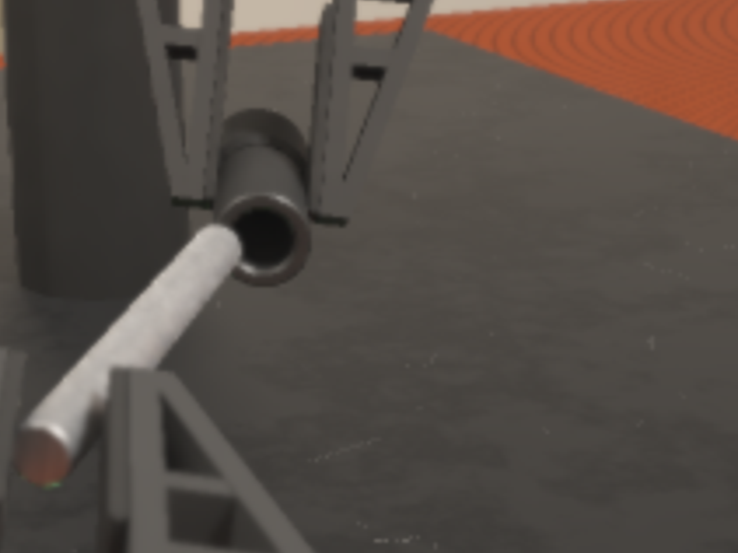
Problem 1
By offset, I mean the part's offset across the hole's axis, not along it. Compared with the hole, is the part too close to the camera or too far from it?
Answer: Too close

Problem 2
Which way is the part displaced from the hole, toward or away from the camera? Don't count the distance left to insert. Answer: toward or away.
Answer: toward

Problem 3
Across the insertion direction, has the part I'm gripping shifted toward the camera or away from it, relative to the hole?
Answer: It has shifted toward the camera.

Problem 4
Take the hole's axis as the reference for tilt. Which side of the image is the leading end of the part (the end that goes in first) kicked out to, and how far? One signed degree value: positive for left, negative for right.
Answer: -11.7°

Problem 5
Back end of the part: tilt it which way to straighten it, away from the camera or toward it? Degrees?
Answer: Away from the camera, 1.9°

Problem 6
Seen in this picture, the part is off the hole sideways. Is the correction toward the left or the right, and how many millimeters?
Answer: Toward the right, 5.8 mm

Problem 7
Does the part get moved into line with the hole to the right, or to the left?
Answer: right

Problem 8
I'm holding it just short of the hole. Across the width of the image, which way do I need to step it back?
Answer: To the right.
